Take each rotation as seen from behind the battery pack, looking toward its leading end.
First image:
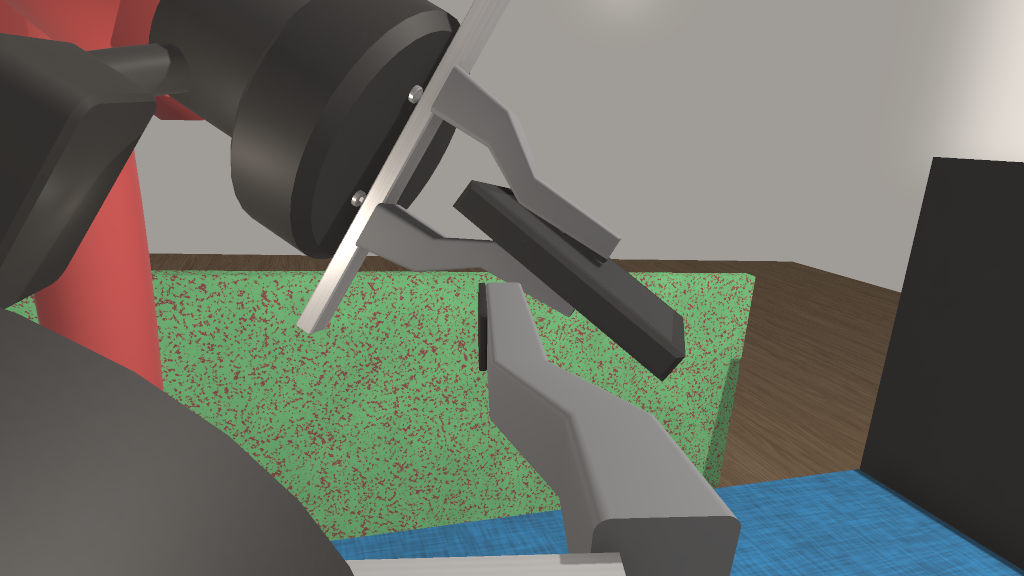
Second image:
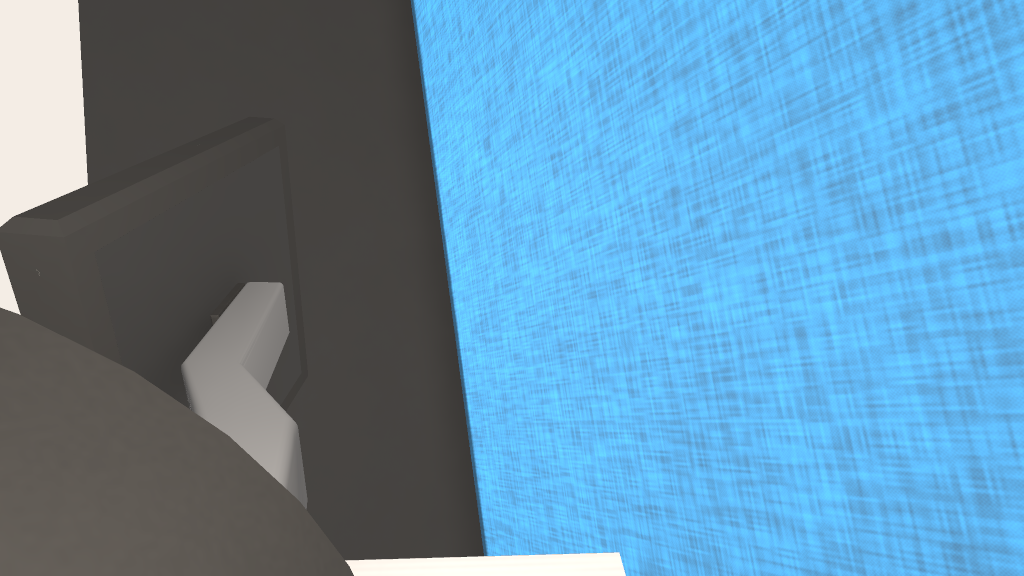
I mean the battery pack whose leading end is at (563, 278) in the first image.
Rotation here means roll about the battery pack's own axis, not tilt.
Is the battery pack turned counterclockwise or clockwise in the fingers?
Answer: counterclockwise

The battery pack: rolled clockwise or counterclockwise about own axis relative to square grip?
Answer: counterclockwise
